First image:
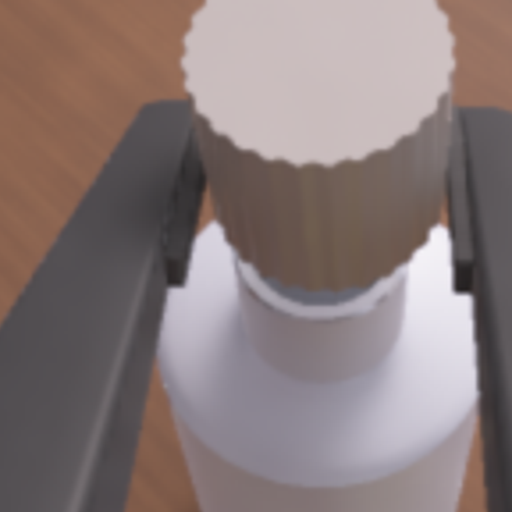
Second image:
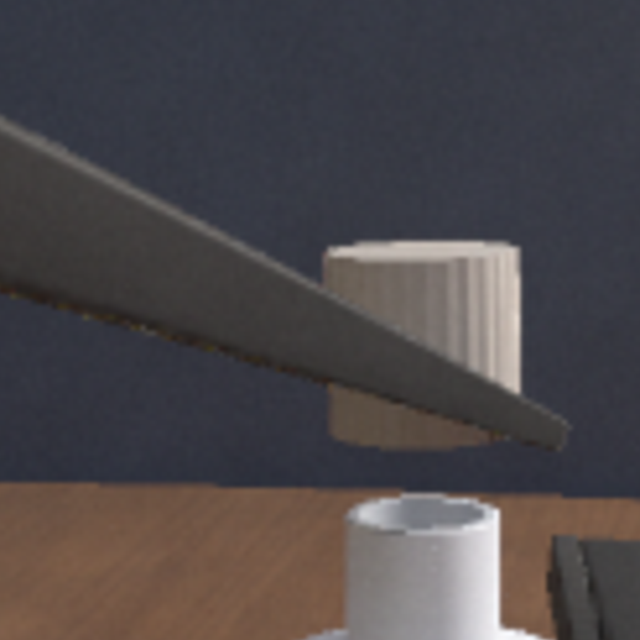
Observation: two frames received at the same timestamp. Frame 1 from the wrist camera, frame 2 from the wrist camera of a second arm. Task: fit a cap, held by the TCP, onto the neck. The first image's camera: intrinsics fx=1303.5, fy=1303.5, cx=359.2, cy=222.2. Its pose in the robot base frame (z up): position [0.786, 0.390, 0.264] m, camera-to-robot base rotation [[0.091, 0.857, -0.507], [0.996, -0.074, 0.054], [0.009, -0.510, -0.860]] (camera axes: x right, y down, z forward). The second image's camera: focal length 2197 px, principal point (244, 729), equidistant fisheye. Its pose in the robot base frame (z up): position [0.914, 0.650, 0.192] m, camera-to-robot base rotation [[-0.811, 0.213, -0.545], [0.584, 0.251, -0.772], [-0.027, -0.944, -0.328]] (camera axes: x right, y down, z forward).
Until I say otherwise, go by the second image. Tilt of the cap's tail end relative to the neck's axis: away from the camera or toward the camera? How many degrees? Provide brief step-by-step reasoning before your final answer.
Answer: If it were straight, the cap would be seen about 78° from end-on
It's seen about 80° from end-on
Its tail end leans 80 - 78 = 2° away from the camera, so its lower end points toward the camera
Answer: Away, 2°
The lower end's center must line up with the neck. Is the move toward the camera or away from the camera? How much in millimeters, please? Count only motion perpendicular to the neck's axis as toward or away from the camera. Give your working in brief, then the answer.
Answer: The second image: lower end at (425, 431), neck at (422, 513)
The first image: lower end at (328, 189), neck at (321, 240)
Let g be the gap along the axis, d the offset away from the second image's camera, and s the offset to the right in the second image
s ≈ 0.6 mm
In the second image it looks 12.6 mm out along the axis: 0.97 g + 0.24 d = 12.6
In the first image it looks 1.1 mm across the axis (right is positive): -0.79 d + 0.61 s = 1.1
Solving: g = 13.2 mm, d = -0.9 mm
Answer: Away, 0.9 mm
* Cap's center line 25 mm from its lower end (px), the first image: (319, 67)
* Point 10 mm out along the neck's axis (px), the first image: (320, 202)
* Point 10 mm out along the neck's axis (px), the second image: (422, 450)
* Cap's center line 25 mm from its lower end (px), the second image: (422, 268)
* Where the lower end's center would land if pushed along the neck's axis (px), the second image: (426, 514)
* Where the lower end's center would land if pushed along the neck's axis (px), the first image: (329, 241)
